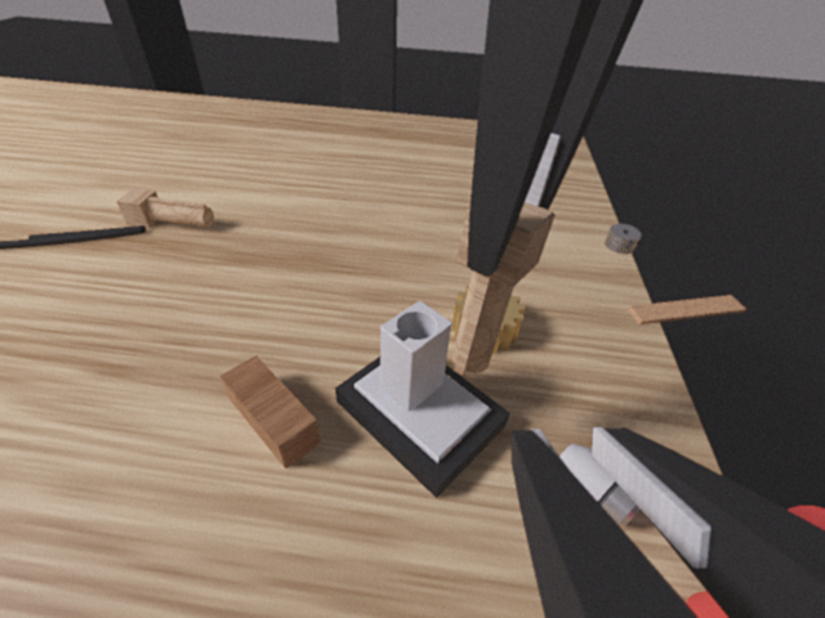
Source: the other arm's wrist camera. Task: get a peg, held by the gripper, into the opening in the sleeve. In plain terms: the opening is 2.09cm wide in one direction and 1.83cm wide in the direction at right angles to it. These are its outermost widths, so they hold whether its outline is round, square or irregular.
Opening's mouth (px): [416, 324]
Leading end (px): [470, 359]
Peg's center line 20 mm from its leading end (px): [480, 323]
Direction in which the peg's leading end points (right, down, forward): [-0.12, 0.79, 0.60]
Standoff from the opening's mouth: 1.2 mm
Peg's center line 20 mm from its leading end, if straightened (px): [477, 326]
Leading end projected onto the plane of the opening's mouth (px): [470, 361]
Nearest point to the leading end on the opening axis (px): [416, 323]

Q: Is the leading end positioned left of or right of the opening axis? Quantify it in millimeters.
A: 25.7 mm right

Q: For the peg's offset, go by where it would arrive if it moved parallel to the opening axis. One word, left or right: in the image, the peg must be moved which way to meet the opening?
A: left

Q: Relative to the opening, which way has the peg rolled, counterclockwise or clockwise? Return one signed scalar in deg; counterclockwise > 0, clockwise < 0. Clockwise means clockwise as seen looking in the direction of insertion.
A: 9

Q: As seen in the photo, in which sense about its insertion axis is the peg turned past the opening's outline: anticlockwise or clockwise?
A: anticlockwise

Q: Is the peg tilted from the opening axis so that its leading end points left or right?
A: Left

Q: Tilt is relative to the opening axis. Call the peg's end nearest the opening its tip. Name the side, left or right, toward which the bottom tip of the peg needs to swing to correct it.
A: right

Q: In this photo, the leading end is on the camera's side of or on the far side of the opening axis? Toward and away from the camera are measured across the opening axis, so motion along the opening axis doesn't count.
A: Camera's side

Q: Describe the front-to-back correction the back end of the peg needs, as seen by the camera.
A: Leaning toward the camera
